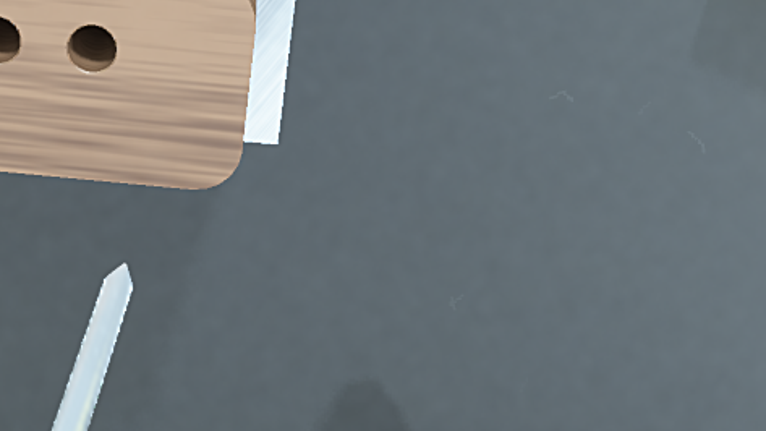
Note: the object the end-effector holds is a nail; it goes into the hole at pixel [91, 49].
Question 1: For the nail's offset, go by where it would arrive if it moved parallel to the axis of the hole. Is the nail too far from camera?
Yes
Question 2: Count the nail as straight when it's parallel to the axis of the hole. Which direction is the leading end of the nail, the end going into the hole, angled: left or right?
right
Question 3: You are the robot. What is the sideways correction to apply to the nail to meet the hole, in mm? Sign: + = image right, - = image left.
-7.3 mm
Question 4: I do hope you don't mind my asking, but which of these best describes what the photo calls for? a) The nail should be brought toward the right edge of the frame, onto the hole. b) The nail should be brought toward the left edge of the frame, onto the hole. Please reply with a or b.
b
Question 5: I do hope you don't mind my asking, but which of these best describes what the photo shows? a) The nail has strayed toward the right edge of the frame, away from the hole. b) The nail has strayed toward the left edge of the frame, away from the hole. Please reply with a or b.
a
